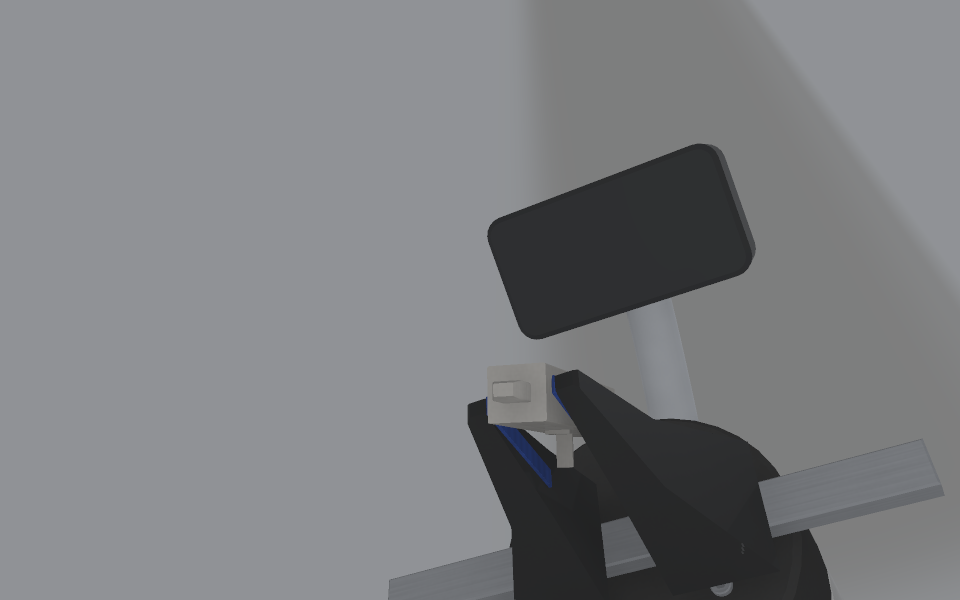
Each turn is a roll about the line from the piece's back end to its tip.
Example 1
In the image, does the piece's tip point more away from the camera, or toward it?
Toward
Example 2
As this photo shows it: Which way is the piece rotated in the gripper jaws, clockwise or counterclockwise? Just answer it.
Clockwise
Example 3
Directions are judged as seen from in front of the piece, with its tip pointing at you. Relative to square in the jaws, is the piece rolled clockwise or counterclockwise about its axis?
Clockwise
